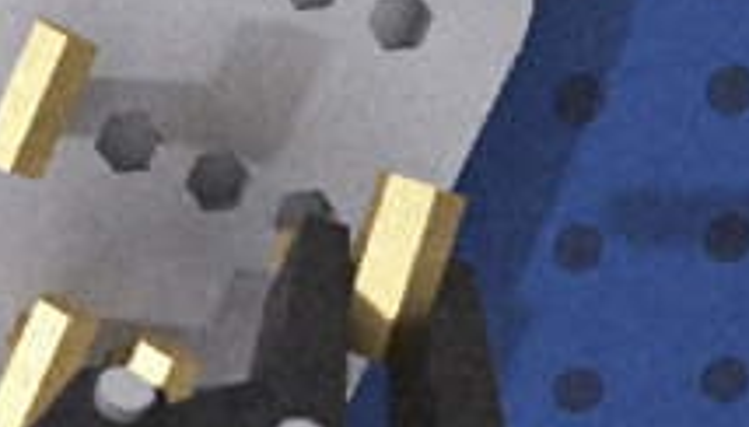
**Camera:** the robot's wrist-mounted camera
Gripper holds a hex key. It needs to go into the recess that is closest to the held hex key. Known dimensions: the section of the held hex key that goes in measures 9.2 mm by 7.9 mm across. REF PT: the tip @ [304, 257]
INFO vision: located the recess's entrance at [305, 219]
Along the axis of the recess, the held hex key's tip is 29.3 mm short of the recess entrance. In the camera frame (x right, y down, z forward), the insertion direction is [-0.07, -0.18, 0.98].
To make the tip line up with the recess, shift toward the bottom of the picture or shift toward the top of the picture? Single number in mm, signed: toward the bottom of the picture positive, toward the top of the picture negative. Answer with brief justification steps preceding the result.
Tip at [304, 257], recess at [305, 219]
Gap along the axis ≈ 29.3 mm
Pushed straight in, it lands at [280, 209]
Its miss has a component of 10.7 px toward the top of the picture
Scale that way ≈ 6.88 px/mm
Offset = 10.7 / 6.88 = 1.6 mm
=> 1.6

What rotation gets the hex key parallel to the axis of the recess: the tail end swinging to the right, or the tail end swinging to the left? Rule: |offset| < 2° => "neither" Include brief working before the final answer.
Tip at [304, 257]
30 mm back along its center line: [364, 297]
If it were straight, that would be at [337, 324]
The difference has a component of 26.6 px to the right
At about 9.61 px/mm, that's 26.6 / 9.61 = 2.8 mm
Its tail end leans asin(2.8 / 30) = 5° that way, so its tip points to the left
=> Left

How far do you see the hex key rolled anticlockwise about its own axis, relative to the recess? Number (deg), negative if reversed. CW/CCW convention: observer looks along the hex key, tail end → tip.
6

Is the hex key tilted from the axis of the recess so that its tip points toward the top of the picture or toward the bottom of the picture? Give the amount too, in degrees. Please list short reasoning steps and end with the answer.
Tip at [304, 257]
30 mm back along its center line: [364, 297]
If it were straight, that would be at [337, 324]
The difference has a component of 26.3 px toward the top of the picture
At about 9.37 px/mm, that's 26.3 / 9.37 = 2.8 mm
Its tail end leans asin(2.8 / 30) = 5° that way, so its tip points toward the bottom of the picture
=> 5° down
